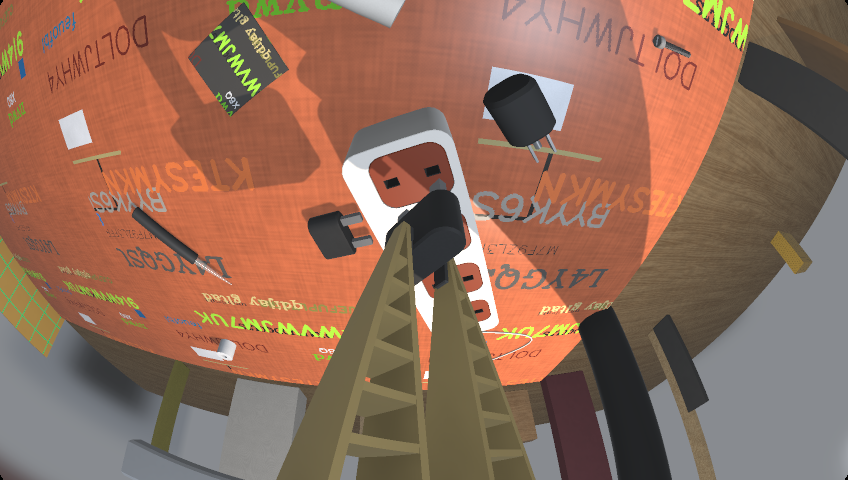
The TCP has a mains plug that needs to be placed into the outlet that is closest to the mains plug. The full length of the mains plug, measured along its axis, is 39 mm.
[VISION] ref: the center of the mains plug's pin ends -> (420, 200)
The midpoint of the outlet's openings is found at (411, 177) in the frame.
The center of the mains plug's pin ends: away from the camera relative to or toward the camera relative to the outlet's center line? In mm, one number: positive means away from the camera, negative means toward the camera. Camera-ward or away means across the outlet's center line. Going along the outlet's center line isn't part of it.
0.1

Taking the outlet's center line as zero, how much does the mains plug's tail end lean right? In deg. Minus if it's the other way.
-2

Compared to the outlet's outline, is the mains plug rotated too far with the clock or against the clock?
against

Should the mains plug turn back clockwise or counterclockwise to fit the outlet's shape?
clockwise

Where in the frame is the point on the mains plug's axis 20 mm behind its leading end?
(421, 228)

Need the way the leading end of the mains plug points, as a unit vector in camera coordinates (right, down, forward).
[-0.01, -0.67, 0.74]

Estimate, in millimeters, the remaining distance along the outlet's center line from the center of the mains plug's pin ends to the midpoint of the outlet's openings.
21.2 mm

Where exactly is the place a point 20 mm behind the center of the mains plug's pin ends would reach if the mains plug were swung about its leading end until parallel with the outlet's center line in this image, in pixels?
(422, 228)

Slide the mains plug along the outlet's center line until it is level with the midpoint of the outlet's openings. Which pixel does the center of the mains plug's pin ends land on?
(419, 176)
